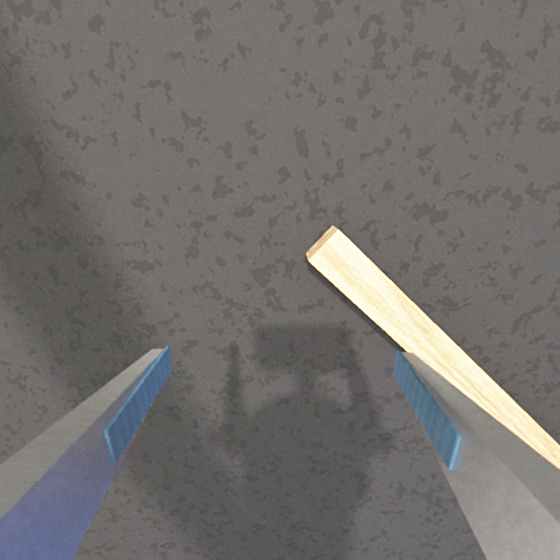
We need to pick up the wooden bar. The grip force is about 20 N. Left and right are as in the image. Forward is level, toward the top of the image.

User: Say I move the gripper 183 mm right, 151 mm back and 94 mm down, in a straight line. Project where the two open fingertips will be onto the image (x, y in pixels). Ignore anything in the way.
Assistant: (468, 453) and (554, 454)

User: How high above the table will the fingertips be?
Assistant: -5 mm

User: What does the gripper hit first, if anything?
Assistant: The wooden bar

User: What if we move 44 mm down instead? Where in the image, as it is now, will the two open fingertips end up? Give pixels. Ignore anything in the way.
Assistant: (208, 302) and (357, 304)

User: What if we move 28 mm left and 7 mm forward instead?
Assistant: (73, 337) and (302, 340)
